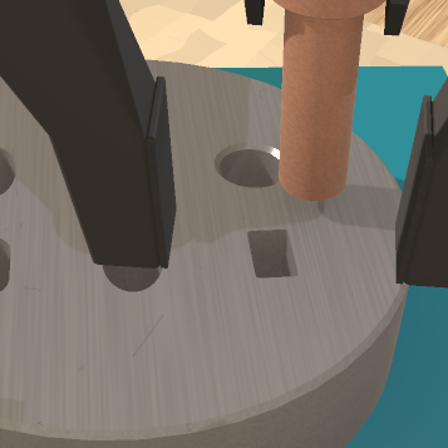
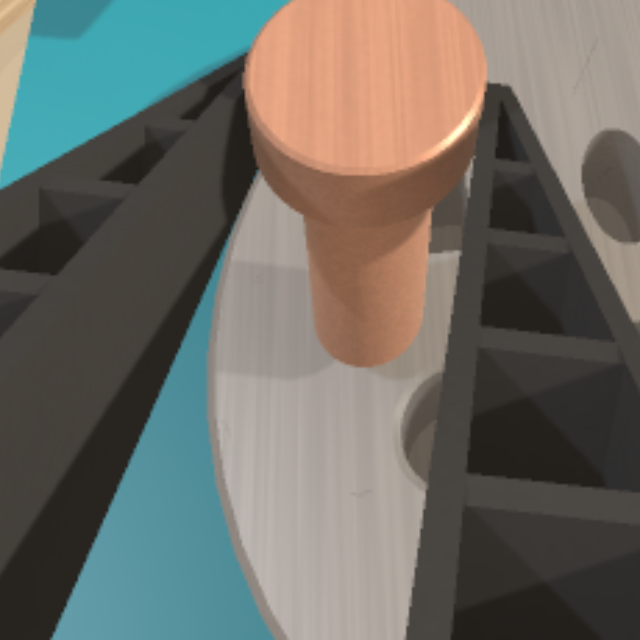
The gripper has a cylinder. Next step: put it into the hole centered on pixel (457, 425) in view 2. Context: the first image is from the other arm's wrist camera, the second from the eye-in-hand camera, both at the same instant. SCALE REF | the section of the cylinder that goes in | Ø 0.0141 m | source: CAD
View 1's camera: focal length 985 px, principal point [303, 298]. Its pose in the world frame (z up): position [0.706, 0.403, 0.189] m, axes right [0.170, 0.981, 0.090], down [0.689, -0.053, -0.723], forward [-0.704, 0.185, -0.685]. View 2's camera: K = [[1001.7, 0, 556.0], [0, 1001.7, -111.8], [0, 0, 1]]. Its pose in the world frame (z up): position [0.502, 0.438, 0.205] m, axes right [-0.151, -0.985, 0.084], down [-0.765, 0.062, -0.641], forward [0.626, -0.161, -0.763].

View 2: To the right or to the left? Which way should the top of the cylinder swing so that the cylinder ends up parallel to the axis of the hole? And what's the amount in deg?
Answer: 3 degrees left
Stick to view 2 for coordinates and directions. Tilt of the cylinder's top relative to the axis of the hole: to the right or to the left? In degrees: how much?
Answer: 3 degrees right
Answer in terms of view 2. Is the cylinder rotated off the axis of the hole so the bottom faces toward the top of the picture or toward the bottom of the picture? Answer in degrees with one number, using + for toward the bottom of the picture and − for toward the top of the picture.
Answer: 5
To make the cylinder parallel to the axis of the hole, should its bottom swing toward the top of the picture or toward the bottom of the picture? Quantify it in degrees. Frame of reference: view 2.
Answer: 5 degrees up
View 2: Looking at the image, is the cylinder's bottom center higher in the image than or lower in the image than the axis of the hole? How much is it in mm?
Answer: 12 mm higher
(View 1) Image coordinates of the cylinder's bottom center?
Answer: [312, 177]
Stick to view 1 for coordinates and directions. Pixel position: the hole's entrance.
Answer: [252, 164]
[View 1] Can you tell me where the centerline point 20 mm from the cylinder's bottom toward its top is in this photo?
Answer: [318, 99]
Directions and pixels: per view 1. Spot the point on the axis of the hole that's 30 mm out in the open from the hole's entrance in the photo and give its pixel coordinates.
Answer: [260, 41]
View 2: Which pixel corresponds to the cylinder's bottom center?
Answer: [368, 311]
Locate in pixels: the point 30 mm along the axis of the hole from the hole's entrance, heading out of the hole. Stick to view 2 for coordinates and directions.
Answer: [460, 359]
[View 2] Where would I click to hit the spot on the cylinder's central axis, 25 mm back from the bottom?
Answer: [368, 219]
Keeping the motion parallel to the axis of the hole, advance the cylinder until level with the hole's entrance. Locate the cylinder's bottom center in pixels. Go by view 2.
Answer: [371, 326]
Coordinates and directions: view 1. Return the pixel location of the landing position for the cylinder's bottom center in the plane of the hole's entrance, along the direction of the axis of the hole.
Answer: [309, 201]
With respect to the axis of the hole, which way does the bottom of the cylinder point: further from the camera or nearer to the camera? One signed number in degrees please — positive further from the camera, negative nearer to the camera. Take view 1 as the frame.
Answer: 6
